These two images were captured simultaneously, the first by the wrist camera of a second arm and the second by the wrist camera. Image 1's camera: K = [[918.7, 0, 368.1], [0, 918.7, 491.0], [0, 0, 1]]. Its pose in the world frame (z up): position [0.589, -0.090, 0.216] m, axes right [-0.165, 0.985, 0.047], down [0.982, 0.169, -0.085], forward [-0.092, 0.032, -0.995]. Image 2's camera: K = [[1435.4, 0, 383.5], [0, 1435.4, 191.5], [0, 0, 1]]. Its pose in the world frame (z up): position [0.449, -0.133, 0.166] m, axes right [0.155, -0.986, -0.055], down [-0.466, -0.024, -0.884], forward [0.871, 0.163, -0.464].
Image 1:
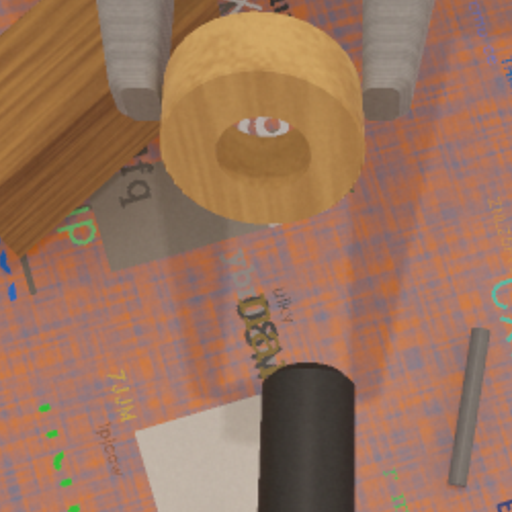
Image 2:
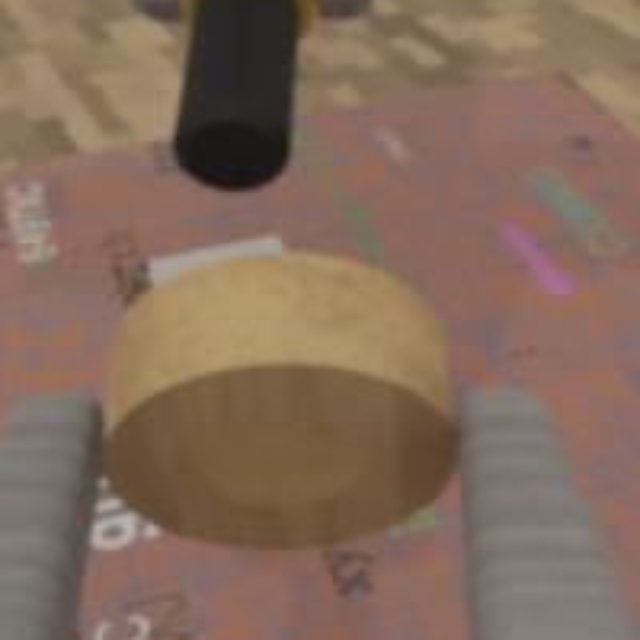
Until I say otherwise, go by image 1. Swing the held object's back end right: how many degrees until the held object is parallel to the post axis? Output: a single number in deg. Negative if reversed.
2
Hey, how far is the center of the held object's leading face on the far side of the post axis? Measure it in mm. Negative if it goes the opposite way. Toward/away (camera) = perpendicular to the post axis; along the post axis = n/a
-2.4
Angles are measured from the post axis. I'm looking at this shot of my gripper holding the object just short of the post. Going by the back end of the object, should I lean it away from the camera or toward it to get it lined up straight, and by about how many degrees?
Toward the camera, 9°
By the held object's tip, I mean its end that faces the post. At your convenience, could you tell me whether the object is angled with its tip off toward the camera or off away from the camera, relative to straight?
Toward
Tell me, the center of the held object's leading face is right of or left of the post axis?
left
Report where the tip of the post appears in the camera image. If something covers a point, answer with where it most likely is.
(308, 376)
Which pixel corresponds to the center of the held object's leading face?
(263, 155)
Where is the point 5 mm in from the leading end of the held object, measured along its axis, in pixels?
(263, 126)
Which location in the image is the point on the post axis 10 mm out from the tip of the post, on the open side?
(310, 302)
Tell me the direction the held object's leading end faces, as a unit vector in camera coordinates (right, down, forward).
[0.05, 0.90, -0.43]
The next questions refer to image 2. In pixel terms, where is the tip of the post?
(230, 156)
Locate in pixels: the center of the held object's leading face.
(280, 356)
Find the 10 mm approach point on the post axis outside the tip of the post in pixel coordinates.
(222, 225)
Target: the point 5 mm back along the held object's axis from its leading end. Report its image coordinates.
(281, 411)
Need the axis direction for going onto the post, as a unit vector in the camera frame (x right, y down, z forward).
[-0.01, -0.63, 0.77]
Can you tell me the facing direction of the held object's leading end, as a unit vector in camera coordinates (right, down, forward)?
[-0.06, -0.75, 0.66]
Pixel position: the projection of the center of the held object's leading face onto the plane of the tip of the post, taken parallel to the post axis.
(294, 129)
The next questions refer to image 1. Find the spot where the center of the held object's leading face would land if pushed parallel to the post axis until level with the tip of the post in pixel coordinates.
(255, 366)
